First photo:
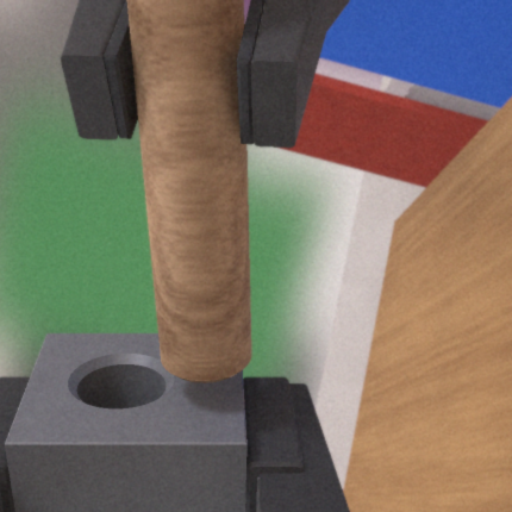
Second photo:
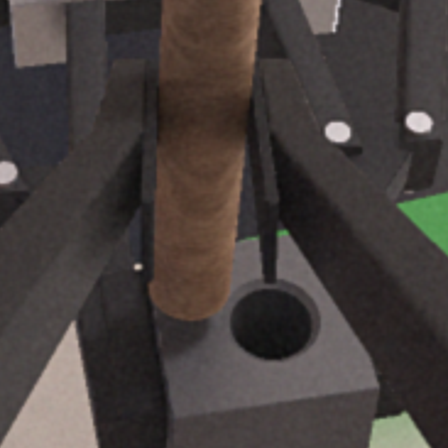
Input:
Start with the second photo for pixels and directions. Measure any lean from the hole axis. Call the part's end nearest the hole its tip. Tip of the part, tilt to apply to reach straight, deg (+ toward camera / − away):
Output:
-3°
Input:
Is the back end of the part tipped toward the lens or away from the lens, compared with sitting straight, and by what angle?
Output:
Away from the lens, 3°
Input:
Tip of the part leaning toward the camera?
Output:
Yes
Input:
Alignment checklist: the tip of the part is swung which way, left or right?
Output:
left
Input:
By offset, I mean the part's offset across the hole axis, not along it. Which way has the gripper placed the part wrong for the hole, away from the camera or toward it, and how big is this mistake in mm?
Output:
Away from the camera, 0.6 mm.
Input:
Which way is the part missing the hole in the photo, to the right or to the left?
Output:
It's missing it to the left.
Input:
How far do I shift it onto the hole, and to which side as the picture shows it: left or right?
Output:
13.0 mm to the right
